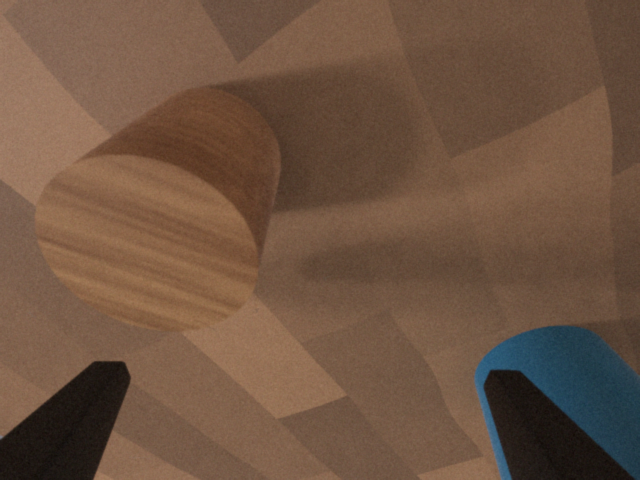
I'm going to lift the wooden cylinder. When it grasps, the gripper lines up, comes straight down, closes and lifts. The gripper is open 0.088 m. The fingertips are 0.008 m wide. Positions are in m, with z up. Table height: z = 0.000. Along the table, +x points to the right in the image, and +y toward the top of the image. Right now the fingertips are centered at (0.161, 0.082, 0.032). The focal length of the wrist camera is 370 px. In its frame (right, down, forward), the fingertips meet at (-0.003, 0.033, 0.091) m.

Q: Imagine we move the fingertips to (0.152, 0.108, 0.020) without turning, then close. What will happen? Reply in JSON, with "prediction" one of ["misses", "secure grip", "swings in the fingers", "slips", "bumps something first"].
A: {"prediction": "slips"}

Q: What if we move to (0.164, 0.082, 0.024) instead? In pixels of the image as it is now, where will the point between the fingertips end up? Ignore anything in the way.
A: (321, 350)

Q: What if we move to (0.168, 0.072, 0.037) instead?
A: (339, 415)

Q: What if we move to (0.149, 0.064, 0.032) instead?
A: (267, 416)

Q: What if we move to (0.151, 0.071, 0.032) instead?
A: (272, 400)
